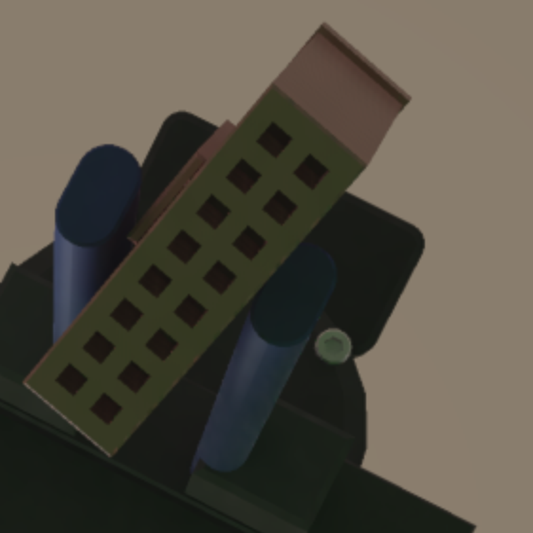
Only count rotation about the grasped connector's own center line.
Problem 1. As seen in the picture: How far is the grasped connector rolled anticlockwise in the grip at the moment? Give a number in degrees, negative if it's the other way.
-14
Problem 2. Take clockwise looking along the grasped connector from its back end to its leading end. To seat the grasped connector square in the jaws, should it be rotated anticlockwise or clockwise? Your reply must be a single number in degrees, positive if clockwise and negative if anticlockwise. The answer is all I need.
14
